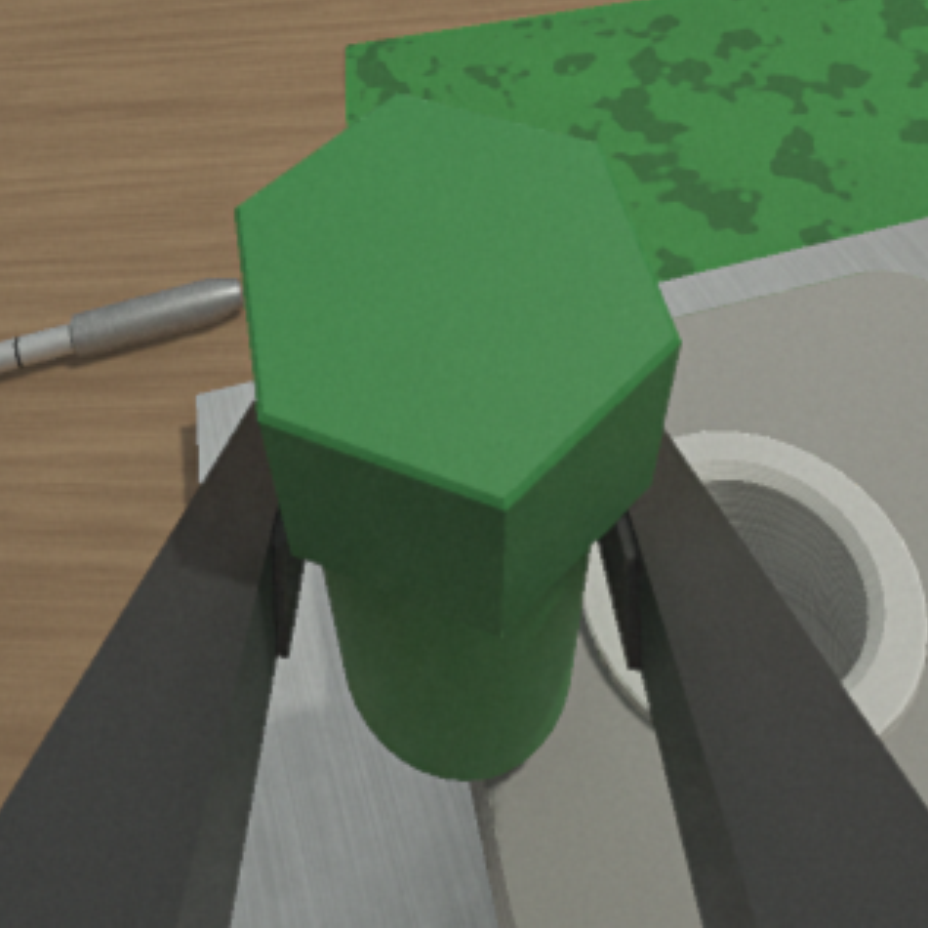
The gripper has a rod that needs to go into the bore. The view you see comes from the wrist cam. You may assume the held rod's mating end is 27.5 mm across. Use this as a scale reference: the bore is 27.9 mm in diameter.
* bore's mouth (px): [744, 577]
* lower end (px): [455, 641]
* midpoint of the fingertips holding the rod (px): [448, 441]
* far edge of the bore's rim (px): [715, 472]
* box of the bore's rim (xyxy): [627, 472, 868, 700]
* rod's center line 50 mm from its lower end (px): [449, 455]
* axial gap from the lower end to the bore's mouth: 4.8 mm
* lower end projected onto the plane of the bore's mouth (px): [461, 662]
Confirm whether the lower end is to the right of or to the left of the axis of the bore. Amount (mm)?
left, 35.6 mm
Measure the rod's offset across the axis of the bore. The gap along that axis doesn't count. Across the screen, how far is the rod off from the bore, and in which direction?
35.6 mm to the left
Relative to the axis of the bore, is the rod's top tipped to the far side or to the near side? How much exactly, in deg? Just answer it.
near side, 10.6°
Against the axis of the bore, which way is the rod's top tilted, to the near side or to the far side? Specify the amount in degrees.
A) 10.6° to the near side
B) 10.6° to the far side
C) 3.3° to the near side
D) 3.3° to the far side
A
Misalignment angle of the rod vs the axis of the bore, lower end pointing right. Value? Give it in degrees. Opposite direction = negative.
-7.1
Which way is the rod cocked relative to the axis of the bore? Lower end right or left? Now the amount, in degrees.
left, 7.1°
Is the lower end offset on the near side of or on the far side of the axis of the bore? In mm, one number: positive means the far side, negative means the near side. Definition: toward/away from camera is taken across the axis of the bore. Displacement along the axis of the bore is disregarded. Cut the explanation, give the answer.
-7.8
